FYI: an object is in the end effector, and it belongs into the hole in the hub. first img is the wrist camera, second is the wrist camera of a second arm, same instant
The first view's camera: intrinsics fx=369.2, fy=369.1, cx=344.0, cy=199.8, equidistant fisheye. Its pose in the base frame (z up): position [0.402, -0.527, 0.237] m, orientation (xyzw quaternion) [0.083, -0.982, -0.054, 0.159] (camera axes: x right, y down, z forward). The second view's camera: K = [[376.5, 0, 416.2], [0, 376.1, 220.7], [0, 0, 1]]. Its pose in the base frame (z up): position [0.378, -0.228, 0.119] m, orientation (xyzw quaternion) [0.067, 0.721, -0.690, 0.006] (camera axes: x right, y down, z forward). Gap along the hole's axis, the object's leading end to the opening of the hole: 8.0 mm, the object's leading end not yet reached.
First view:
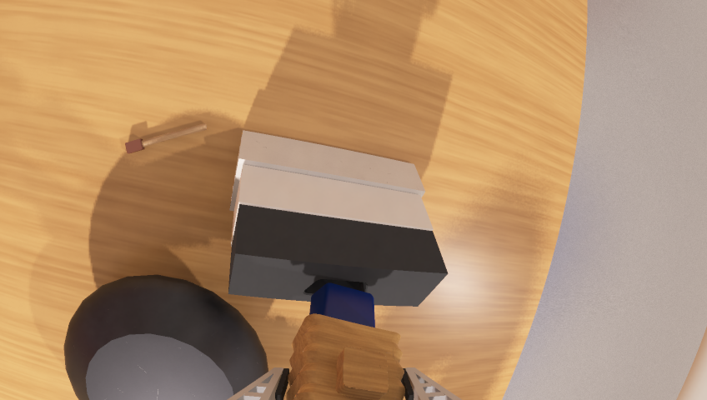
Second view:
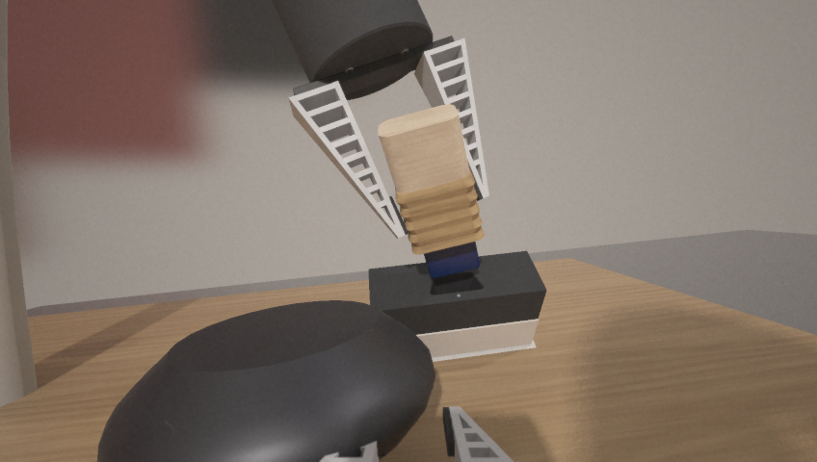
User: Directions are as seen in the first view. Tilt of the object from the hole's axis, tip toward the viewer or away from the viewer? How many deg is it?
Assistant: away, 12°
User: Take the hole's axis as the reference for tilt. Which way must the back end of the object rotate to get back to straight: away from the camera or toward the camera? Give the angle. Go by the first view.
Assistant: Away from the camera, 12°
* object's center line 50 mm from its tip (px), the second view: (437, 202)
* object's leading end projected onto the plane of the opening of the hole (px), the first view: (343, 282)
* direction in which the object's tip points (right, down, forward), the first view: [0.01, -0.56, 0.83]
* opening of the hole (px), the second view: (455, 282)
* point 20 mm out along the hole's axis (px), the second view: (456, 261)
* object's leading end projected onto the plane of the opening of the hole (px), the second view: (453, 275)
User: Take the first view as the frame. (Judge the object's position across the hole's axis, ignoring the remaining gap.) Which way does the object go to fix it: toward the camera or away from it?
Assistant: Away from the camera, 6 mm.
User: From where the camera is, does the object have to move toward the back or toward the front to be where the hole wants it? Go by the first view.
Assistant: back
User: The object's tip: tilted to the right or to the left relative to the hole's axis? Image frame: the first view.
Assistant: right
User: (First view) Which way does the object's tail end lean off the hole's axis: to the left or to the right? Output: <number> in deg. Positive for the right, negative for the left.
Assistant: -7
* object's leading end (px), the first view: (345, 296)
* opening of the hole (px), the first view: (338, 289)
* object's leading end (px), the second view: (454, 266)
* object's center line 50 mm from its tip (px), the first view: (344, 386)
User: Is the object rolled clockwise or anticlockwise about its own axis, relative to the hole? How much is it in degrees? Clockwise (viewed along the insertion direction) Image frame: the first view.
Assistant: clockwise, 2°
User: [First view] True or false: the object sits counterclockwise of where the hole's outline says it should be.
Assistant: False.
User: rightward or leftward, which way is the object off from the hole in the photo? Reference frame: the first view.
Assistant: rightward
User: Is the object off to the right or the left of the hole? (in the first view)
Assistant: It's off to the right.
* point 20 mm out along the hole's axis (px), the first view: (343, 323)
